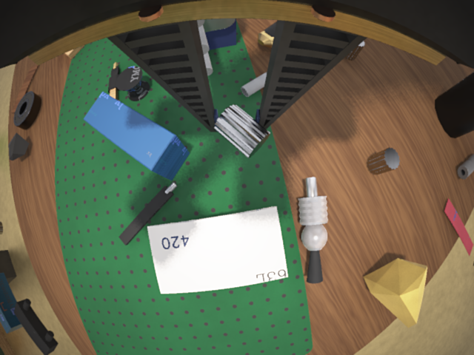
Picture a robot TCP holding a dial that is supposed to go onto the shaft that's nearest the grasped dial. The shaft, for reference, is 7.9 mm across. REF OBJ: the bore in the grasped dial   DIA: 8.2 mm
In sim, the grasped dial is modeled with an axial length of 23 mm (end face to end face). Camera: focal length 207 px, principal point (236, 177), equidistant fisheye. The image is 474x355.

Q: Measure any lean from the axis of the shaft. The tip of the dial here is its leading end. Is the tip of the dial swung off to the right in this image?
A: No.
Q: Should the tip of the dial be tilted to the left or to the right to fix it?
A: The tip should be tilted to the right.
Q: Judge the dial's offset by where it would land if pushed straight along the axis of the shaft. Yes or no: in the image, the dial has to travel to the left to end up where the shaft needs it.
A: Yes
